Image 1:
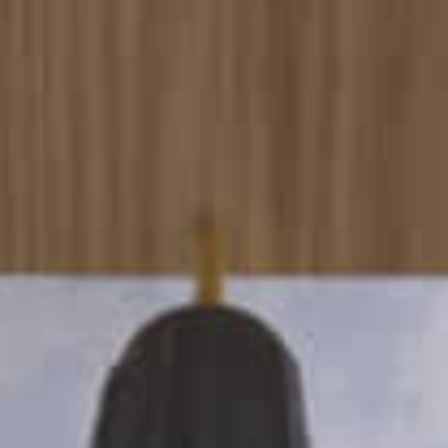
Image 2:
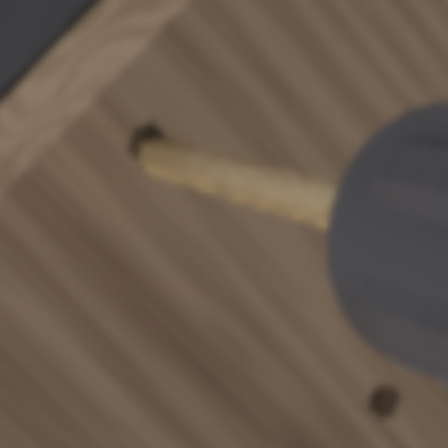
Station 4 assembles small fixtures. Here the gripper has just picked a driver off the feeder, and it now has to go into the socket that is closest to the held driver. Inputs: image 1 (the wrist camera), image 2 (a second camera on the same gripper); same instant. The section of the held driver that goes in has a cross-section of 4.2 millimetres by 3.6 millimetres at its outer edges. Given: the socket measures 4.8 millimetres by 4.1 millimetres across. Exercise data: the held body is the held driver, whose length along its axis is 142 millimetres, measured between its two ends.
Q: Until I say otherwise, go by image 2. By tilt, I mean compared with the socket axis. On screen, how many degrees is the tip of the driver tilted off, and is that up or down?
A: 2°, down

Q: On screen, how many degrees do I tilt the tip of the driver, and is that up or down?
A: 2°, up

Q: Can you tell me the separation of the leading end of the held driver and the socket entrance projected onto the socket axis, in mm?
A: 1.4

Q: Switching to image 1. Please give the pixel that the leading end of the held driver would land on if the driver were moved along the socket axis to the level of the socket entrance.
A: [212, 223]

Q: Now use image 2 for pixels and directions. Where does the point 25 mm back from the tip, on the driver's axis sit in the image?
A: [239, 179]

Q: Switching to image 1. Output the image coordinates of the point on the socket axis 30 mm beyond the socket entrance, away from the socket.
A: [198, 258]

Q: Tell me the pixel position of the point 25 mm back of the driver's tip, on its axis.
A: [210, 271]

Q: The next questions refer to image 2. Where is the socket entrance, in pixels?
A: [149, 144]

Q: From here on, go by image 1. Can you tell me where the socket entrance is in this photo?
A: [207, 228]

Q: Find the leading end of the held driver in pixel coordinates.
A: [212, 225]

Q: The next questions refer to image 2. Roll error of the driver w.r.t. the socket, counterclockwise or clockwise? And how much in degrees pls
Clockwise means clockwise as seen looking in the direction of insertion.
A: Unclear from this view: somewhere between 9° clockwise and 21° counterclockwise. I'd look again from closer, or from another side.

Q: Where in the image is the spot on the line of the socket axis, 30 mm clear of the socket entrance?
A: [284, 192]

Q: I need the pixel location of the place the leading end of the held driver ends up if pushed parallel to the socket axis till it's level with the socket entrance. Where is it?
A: [149, 154]

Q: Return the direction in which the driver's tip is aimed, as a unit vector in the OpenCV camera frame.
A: [-0.50, -0.17, 0.85]

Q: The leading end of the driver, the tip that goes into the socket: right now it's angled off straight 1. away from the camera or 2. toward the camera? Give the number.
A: 1

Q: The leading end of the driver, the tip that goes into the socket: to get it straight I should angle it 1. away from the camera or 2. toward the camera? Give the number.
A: 2

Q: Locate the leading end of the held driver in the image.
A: [155, 156]
